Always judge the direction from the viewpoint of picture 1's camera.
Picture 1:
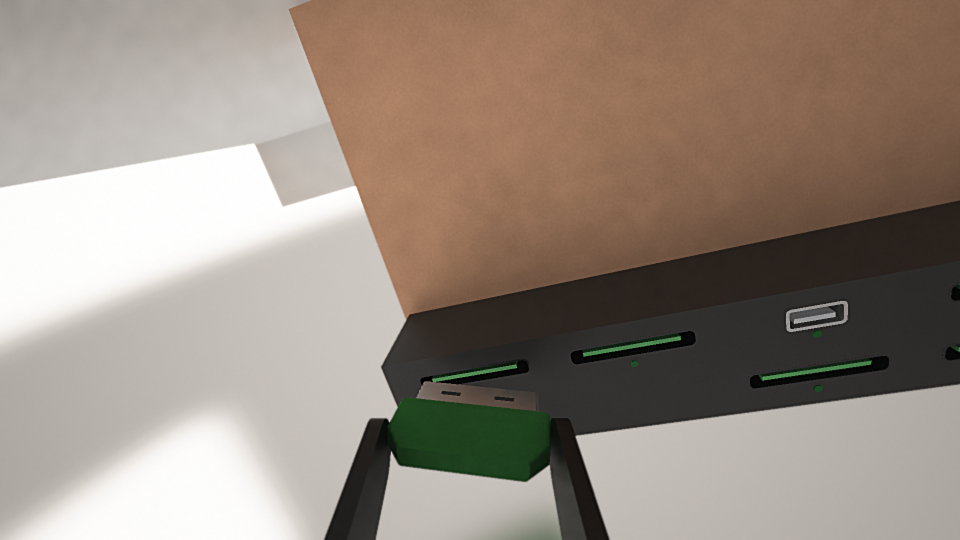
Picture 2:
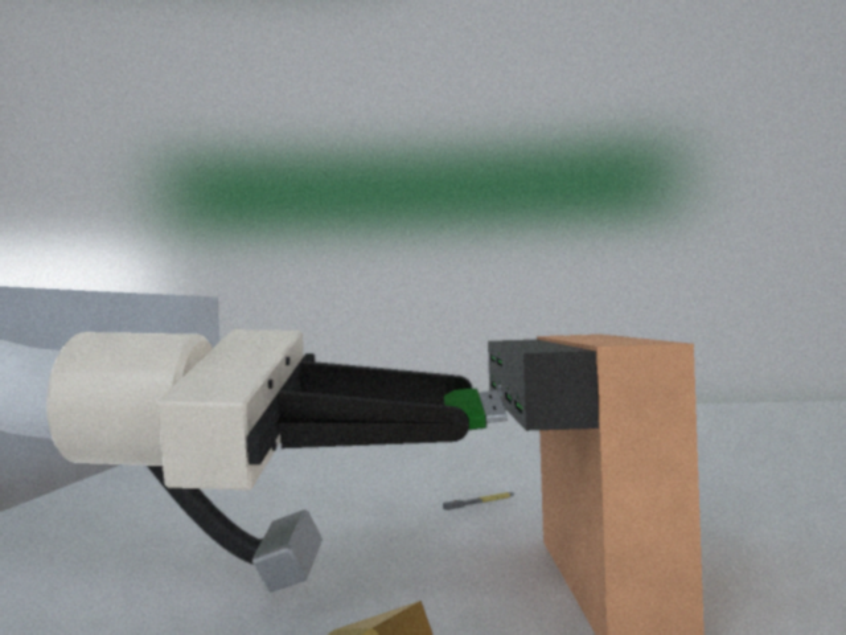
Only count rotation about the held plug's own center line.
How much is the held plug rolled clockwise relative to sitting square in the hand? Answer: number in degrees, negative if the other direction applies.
1
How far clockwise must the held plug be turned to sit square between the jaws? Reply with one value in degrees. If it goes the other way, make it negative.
-1
